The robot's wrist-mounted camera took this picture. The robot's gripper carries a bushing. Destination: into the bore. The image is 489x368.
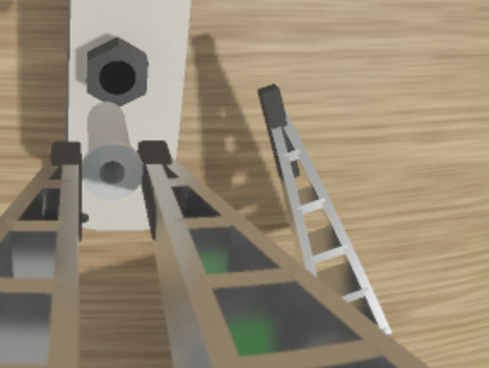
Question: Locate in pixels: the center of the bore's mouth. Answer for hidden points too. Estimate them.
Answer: (117, 77)

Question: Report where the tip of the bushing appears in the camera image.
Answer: (106, 119)

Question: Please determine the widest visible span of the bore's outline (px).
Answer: 37 px

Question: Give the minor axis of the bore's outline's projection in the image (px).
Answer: 34 px

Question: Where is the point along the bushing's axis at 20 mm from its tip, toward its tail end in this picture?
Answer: (109, 151)

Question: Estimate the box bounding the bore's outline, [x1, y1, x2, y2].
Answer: [98, 60, 136, 94]

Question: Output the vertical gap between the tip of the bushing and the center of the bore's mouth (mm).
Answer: 24.9 mm

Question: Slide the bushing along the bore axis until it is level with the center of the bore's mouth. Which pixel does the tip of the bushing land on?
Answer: (103, 81)

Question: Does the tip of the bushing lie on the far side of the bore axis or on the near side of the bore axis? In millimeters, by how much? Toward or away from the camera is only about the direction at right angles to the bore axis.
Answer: far side, 0.7 mm

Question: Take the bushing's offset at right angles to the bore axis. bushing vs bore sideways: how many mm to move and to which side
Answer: 4.2 mm, right

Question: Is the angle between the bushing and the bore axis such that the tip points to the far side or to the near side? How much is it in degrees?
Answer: far side, 6°

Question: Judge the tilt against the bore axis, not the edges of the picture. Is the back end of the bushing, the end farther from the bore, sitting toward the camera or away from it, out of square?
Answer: Toward the camera
